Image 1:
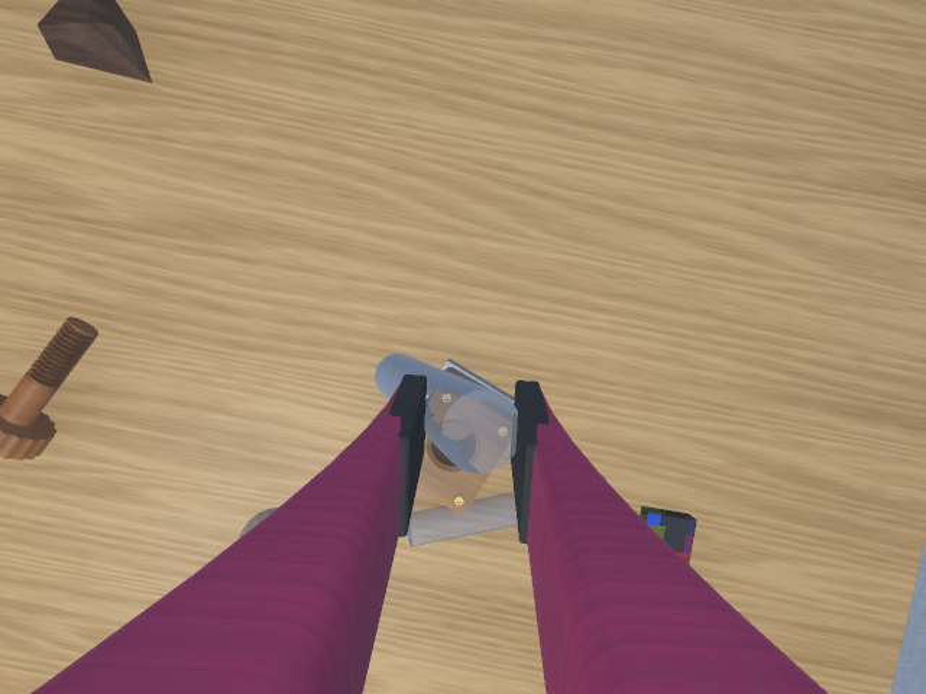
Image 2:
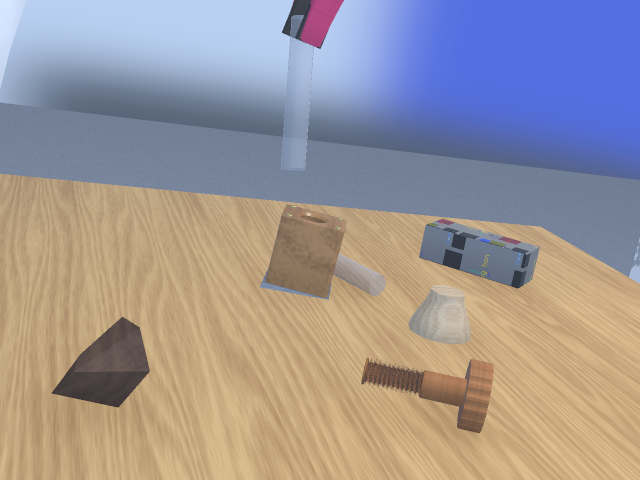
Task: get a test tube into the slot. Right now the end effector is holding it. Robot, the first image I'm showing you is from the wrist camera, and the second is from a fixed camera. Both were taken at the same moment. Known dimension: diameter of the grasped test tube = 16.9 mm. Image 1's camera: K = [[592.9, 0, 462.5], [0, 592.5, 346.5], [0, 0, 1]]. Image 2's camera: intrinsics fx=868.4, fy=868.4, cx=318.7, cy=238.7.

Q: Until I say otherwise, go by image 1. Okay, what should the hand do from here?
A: Swing the test tube's rear end 17 degrees to the left and 2 degrees toward the bottom of the picture, pivoting on its tip. Shift the test tube 19.2 mm to the right and 36.9 mm toward the bottom of the picture. Then push it straight in.
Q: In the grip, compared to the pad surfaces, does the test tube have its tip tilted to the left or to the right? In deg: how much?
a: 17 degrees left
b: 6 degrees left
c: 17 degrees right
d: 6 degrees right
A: a
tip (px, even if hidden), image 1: (397,375)
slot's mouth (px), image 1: (453,445)
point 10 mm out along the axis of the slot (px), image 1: (452,451)
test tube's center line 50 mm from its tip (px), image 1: (425,394)
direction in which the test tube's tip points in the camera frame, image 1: [-0.27, -0.06, 0.96]
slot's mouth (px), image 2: (313,217)
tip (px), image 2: (292,169)
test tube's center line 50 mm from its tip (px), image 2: (298,97)
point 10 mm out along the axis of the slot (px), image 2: (316,204)
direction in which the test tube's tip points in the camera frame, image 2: [-0.07, 1.00, 0.04]
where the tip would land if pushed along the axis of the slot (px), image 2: (279,221)
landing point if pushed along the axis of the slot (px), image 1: (409,362)
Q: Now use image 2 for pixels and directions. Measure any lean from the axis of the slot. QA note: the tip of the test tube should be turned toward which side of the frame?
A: Left
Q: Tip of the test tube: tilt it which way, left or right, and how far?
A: 10° to the left
